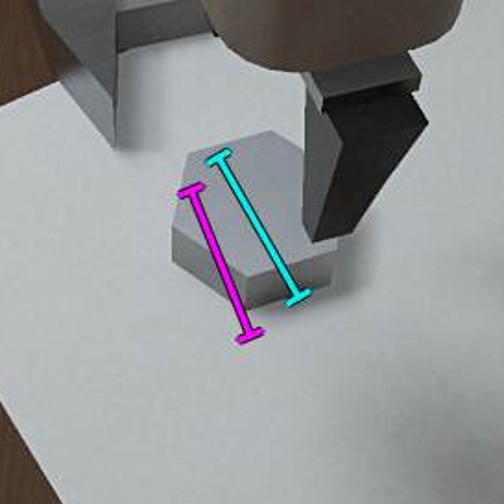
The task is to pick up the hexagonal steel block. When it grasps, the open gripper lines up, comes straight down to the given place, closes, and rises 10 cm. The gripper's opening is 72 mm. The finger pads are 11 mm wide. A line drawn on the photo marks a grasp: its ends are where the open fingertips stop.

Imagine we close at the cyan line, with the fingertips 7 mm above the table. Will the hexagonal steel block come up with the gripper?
Yes
